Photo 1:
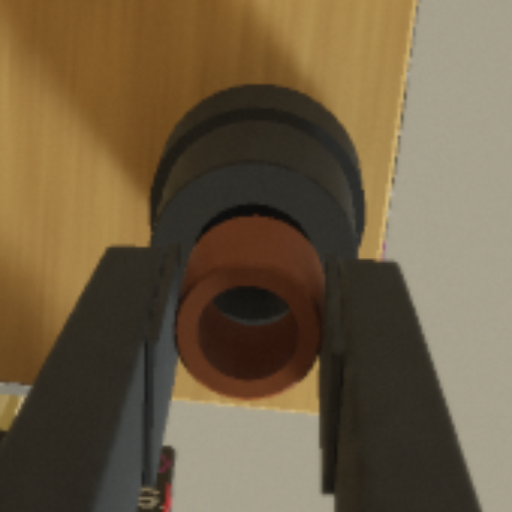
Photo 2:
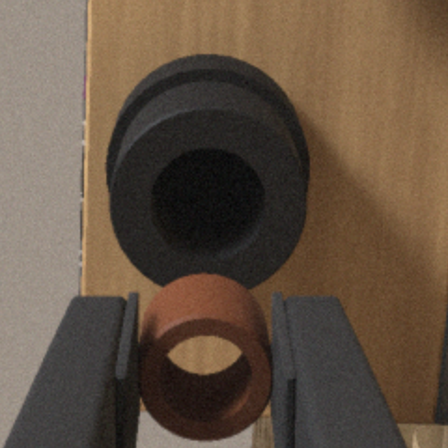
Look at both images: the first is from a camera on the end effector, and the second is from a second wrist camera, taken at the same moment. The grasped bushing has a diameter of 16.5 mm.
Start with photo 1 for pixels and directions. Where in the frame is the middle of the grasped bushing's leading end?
(254, 282)
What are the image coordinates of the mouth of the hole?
(253, 262)
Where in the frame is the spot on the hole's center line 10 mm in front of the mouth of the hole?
(251, 287)
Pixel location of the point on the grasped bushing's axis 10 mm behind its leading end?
(250, 313)
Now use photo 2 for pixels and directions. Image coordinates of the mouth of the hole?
(208, 205)
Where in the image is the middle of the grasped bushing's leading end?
(204, 334)
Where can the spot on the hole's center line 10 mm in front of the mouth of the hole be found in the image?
(208, 222)
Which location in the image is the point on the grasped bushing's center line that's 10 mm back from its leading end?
(205, 361)
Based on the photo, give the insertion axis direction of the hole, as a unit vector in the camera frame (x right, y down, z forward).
[0.00, -0.31, 0.95]
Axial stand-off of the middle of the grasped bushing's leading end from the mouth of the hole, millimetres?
32 mm
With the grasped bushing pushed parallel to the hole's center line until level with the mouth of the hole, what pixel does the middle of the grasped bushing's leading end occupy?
(204, 262)
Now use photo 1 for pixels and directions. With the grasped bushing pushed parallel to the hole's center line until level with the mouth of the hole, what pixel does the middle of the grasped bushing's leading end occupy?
(260, 201)
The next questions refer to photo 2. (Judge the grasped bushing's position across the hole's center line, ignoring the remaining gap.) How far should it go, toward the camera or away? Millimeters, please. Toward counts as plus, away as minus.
+9 mm
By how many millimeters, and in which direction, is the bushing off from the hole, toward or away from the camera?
9 mm away from the camera
